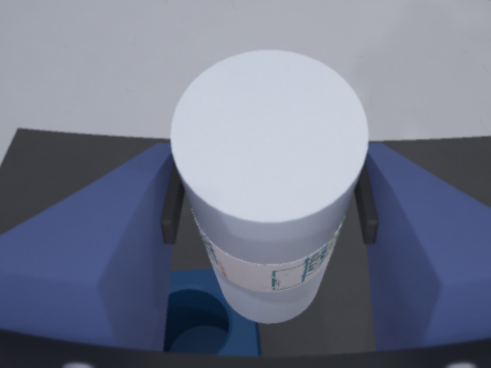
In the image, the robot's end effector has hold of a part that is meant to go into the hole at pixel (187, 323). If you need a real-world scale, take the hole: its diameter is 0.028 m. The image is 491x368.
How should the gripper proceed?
Swing the part's upper end 13 degrees away from the camera, pivoting on its tip. Shift the part 28 mm left and 10 mm away from the camera. Then push it straight in.
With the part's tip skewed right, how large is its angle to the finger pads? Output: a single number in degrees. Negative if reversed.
0
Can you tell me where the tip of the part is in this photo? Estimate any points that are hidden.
[269, 277]
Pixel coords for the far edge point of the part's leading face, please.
[256, 238]
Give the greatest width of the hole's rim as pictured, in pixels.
82
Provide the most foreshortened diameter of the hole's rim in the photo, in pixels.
72
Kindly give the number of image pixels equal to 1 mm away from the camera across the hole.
2.6
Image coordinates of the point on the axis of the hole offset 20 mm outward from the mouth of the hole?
[176, 300]
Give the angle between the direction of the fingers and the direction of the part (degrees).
64
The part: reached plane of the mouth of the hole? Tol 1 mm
No
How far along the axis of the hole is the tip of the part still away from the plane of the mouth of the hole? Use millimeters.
41 mm
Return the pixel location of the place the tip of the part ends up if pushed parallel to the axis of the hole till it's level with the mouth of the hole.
[275, 327]
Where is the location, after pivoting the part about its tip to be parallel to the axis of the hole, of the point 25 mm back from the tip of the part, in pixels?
[264, 232]
